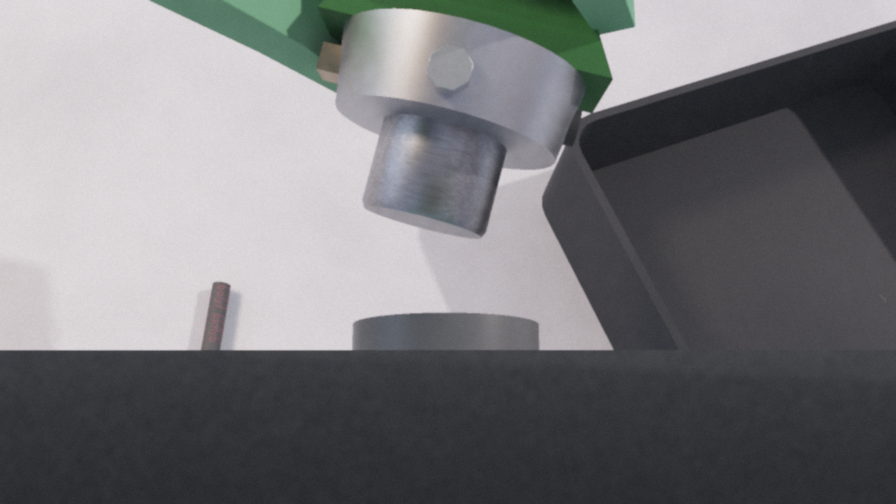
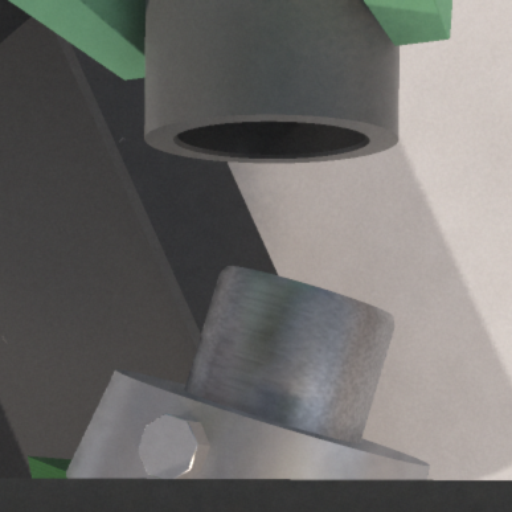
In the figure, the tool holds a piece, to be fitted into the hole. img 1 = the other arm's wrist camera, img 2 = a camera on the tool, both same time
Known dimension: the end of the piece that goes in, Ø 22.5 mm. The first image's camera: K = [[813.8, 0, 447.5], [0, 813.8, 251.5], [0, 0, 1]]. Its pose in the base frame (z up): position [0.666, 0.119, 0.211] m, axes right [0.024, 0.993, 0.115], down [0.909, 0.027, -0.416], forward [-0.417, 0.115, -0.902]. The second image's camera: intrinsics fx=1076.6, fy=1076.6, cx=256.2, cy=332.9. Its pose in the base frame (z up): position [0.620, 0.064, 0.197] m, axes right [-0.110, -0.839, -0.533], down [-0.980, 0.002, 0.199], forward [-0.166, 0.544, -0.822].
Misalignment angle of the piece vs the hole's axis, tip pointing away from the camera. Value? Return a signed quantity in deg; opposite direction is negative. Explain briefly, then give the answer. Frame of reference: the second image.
If it were straight, the piece would be seen about 87° from end-on
It's seen about 86° from end-on
Its rear end leans 87 - 86 = 1° toward the camera, so its tip points away from the camera
Final answer: 1

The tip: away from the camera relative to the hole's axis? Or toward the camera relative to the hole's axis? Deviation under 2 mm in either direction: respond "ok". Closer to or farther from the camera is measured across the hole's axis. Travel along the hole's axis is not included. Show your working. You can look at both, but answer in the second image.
The second image: tip at (309,291), hole at (271,141)
The first image: tip at (422,222), hole at (445,325)
Let g be the gap along the axis, d the offset away from the second image's camera, and s the offset to the right in the second image
s ≈ 4.8 mm
In the second image it looks 18.2 mm out along the axis: 0.98 g + 0.19 d = 18.2
In the first image it looks -4.1 mm across the axis (right is positive): 0.42 d - 0.91 s = -4.1
Solving: g = 18.4 mm, d = 0.6 mm
Final answer: ok

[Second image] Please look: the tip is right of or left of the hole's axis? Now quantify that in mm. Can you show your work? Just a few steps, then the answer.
Tip at (309,291), hole at (271,141)
Gap along the axis ≈ 18.4 mm
Pushed straight in, it lands at (310,142)
Its miss has a component of 38.8 px right
Scale that way ≈ 8.13 px/mm
Offset = 38.8 / 8.13 = 4.8 mm
Final answer: right, 4.8 mm

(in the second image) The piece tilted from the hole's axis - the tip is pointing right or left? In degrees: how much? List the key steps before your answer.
Tip at (309,291)
20 mm back along its center line: (262,447)
If it were straight, that would be at (308,454)
The difference has a component of 46.1 px left
At about 8.15 px/mm, that's 46.1 / 8.15 = 5.7 mm
Its rear end leans asin(5.7 / 20) = 17° that way, so its tip points right
Final answer: right, 17 degrees

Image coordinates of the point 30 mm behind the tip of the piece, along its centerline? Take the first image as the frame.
(464,60)

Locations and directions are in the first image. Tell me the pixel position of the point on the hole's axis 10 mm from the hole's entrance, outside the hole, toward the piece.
(445,267)

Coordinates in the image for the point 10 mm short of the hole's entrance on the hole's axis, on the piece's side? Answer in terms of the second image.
(271,223)

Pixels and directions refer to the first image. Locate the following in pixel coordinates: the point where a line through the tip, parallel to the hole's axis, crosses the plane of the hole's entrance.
(421,327)

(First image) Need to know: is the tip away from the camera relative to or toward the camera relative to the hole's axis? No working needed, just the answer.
away

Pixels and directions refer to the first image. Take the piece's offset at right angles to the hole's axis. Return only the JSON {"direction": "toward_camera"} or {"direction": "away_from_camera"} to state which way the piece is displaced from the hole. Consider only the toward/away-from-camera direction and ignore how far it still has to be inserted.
{"direction": "away_from_camera"}

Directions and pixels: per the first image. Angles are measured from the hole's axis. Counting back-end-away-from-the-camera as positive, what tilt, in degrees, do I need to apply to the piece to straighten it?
8 degrees

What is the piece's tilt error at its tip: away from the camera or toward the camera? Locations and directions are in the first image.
The tip is off by 8° away from the camera.
